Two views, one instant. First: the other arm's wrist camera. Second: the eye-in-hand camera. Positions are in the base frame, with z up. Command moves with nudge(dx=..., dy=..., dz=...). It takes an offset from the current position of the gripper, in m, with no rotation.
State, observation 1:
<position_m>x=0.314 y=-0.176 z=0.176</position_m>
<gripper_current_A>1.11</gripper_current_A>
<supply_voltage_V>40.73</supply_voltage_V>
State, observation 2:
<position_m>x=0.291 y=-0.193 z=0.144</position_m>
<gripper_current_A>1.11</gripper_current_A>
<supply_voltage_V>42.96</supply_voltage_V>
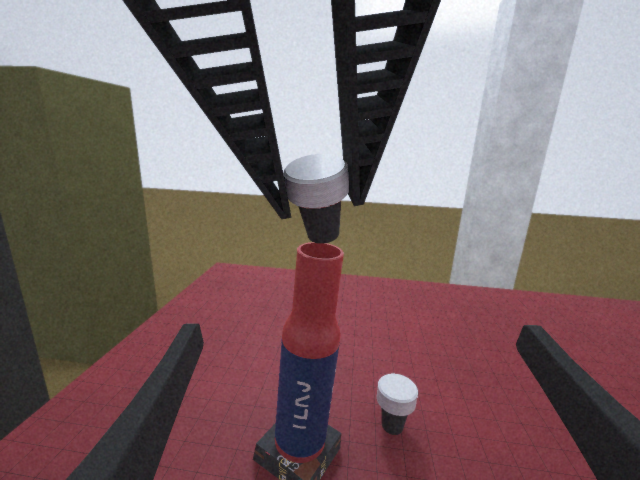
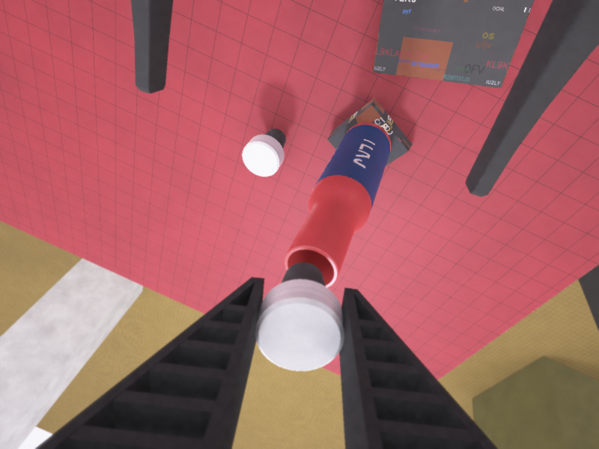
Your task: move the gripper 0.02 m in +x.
nudge(dx=0.020, dy=0.000, dz=0.000)
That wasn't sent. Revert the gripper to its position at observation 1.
nudge(dx=0.023, dy=0.017, dz=0.032)
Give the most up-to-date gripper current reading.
1.11 A
